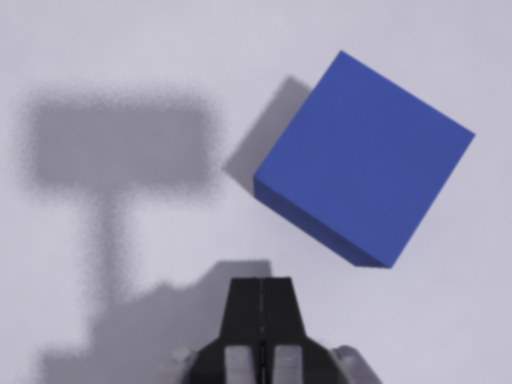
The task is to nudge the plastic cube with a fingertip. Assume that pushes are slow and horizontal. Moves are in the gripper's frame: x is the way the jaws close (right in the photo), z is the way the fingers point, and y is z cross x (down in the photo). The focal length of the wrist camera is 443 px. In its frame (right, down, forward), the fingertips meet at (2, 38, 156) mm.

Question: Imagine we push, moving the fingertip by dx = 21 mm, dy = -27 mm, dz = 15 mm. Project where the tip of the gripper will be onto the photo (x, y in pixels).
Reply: (316, 211)

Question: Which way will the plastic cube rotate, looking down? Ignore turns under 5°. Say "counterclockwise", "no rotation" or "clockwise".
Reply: no rotation

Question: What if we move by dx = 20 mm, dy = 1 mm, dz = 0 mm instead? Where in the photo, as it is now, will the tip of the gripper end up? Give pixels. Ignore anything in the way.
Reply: (317, 302)

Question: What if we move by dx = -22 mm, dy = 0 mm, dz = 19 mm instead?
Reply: (204, 272)

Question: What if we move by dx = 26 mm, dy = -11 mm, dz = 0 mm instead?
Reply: (335, 271)
